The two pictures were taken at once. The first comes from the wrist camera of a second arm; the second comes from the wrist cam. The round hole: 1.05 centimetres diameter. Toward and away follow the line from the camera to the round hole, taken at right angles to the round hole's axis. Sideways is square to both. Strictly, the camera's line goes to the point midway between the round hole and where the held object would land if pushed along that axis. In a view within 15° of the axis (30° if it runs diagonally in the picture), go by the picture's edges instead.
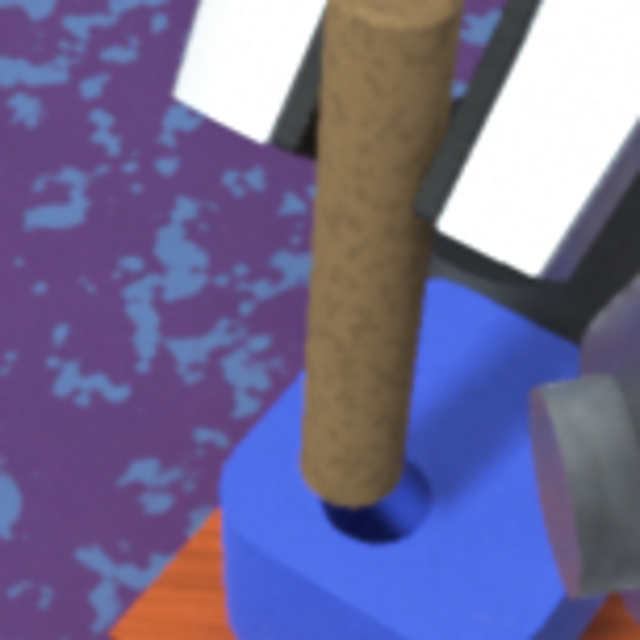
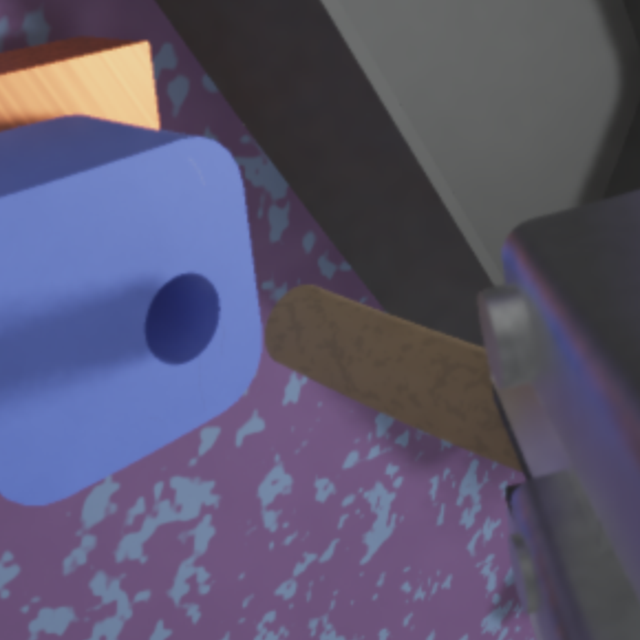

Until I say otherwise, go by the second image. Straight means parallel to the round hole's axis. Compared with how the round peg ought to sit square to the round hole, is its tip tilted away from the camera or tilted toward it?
Away from the camera

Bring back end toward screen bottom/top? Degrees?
Toward screen top, 5°

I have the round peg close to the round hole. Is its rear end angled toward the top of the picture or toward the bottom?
Bottom

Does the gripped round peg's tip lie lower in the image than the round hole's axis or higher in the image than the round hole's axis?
Higher

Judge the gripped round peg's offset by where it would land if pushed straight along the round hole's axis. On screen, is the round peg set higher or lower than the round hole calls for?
higher

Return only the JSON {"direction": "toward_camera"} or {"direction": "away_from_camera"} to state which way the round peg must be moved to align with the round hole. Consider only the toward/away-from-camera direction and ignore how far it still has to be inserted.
{"direction": "toward_camera"}

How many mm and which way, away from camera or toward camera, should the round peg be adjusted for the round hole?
4.0 mm toward the camera.
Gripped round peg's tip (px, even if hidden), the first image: (350, 470)
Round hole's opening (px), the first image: (376, 496)
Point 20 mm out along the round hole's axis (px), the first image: (387, 362)
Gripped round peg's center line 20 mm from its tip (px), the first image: (366, 300)
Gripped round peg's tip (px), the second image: (294, 323)
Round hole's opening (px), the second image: (183, 319)
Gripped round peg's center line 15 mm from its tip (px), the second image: (406, 371)
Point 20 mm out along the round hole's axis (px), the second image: (329, 372)
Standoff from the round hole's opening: 11.0 mm
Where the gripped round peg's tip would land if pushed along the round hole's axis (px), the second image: (219, 298)
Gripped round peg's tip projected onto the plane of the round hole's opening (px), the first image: (346, 538)
